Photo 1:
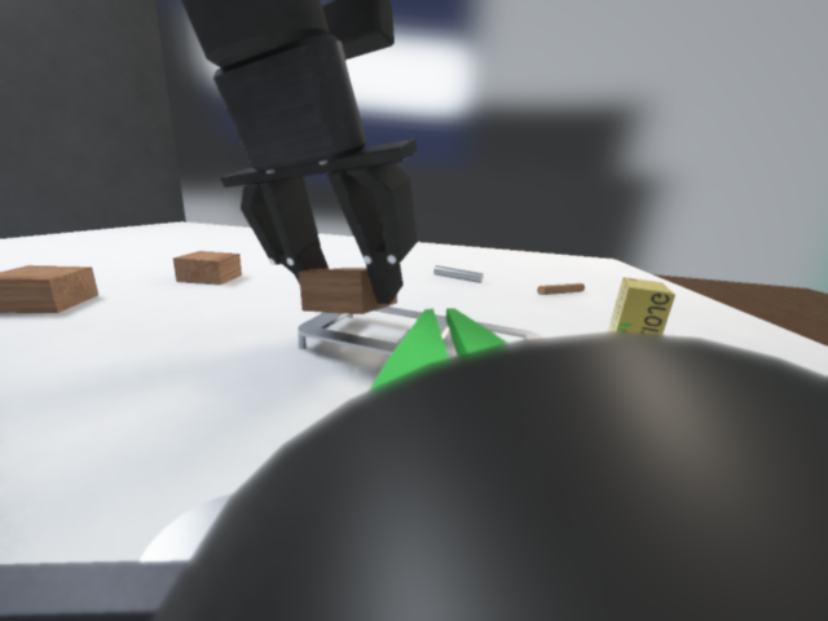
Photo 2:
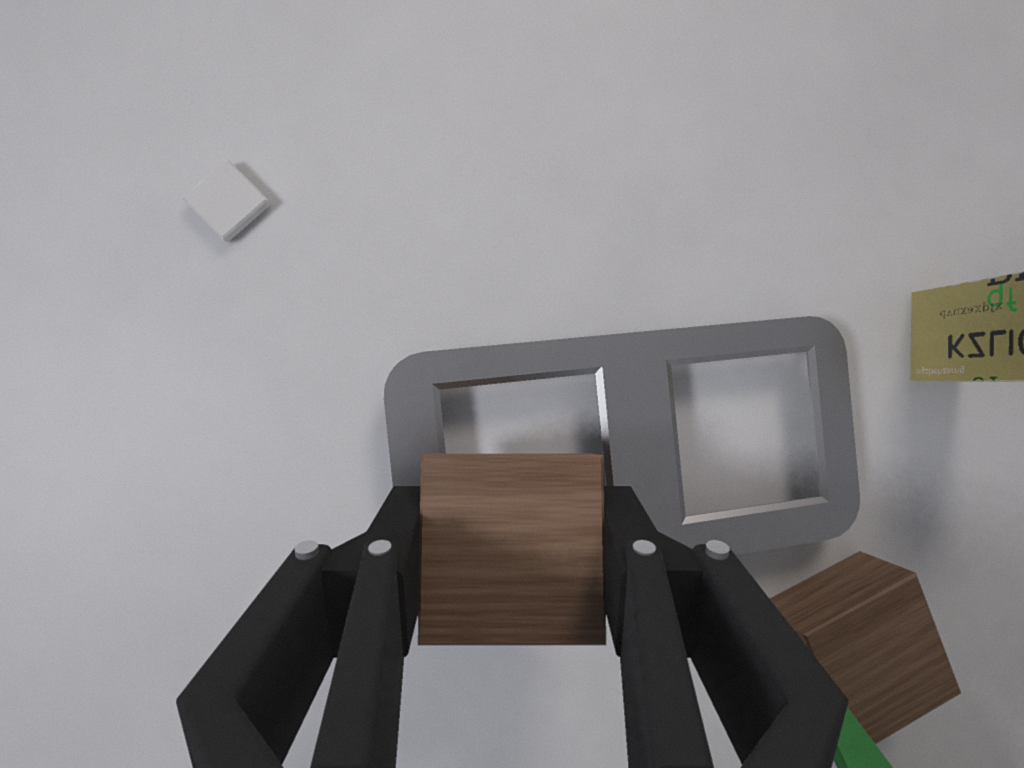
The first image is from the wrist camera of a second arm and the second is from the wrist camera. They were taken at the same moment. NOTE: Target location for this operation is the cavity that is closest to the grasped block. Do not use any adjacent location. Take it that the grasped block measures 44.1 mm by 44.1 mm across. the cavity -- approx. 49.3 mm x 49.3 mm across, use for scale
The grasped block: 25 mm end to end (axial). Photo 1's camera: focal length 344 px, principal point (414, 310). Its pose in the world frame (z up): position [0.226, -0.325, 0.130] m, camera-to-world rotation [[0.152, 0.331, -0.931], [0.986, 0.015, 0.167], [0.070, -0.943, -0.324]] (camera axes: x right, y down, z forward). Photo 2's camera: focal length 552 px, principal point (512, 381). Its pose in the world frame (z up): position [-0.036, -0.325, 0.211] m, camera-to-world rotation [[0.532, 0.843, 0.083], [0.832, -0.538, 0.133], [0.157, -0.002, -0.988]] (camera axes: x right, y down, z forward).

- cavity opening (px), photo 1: (375, 321)
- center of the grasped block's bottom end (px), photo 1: (352, 307)
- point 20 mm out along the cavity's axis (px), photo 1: (376, 294)
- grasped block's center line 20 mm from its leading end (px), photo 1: (350, 276)
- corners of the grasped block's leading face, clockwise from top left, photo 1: (303, 311), (344, 301), (396, 303), (362, 314)
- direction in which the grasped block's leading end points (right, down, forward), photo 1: [0.03, 0.99, 0.16]
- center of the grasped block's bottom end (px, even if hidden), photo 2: (512, 532)
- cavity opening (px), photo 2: (527, 460)
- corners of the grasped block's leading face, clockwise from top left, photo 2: (437, 455), (586, 455), (589, 611), (435, 611)
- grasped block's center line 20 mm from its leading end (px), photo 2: (512, 545)
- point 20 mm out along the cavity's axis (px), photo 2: (541, 471)
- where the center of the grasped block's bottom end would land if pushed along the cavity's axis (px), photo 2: (504, 520)
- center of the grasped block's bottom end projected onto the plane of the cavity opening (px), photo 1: (352, 327)
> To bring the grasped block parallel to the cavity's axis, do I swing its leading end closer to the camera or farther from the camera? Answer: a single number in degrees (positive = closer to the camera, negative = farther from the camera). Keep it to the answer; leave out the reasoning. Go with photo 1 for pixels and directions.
-10
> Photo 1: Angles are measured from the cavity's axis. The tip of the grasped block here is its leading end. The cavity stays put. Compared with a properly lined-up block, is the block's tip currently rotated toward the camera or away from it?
The tip is rotated 10° toward the camera.
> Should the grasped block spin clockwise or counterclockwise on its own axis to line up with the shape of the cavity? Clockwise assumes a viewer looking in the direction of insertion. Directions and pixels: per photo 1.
counterclockwise
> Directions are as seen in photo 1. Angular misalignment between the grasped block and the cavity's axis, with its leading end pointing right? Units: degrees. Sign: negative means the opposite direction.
4
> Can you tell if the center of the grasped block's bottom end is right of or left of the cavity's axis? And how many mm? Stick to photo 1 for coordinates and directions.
left, 15.4 mm
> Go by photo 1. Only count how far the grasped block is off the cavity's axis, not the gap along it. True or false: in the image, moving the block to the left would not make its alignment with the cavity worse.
False
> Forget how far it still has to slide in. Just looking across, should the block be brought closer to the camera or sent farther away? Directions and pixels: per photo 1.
farther away
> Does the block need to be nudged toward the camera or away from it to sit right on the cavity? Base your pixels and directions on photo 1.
Away from it
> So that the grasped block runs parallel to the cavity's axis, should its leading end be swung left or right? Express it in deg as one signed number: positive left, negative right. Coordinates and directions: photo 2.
9
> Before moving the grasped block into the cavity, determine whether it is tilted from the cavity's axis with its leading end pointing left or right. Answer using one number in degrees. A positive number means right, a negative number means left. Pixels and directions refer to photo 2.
9
